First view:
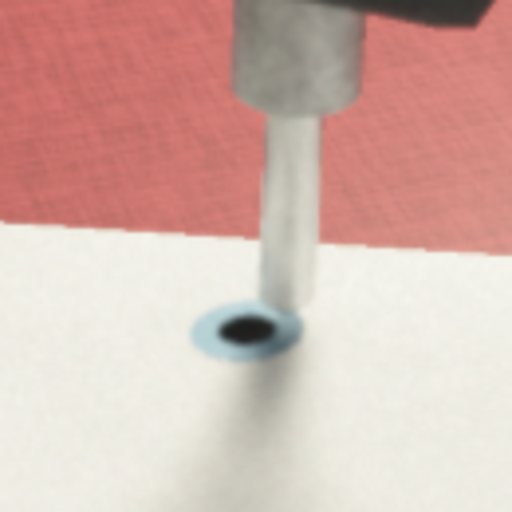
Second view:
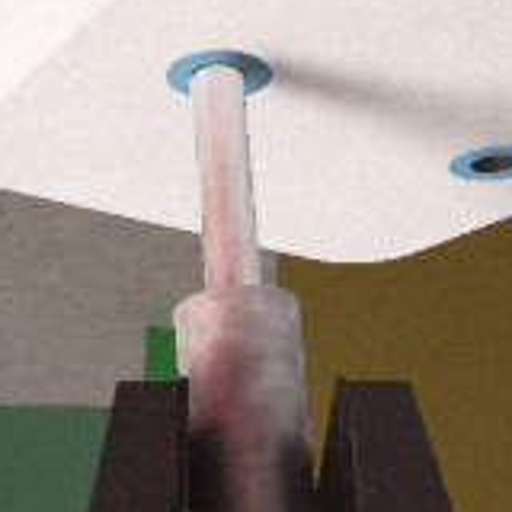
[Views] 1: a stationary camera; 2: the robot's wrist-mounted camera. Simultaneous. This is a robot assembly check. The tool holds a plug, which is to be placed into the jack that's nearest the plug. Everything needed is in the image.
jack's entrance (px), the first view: [247, 330]
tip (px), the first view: [286, 301]
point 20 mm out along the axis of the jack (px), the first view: [226, 82]
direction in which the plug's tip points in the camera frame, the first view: [-0.15, 0.85, 0.51]
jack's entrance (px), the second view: [218, 75]
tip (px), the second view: [215, 74]
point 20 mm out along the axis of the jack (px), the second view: [219, 334]
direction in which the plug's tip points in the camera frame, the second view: [-0.08, -0.98, 0.16]
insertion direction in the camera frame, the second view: [0.00, -1.00, 0.08]
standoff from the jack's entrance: 1 mm
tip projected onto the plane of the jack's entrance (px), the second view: [215, 56]
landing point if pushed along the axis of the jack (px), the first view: [287, 318]

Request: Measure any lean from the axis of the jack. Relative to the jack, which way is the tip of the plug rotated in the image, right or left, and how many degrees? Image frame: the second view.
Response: Left, 4.5 degrees

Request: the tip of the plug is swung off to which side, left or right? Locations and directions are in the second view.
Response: left

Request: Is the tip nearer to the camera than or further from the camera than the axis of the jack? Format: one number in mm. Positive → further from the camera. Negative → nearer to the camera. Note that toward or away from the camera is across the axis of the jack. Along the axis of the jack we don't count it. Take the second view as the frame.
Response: -3

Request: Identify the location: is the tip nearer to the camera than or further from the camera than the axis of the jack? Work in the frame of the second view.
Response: nearer

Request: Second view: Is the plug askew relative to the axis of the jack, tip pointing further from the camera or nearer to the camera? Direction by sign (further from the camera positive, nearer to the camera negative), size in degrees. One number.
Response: 4.4

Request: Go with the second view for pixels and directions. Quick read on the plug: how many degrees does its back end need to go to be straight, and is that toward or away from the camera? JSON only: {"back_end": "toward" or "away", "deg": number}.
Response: {"back_end": "away", "deg": 4.4}

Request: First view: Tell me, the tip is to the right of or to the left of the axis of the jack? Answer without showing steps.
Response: right
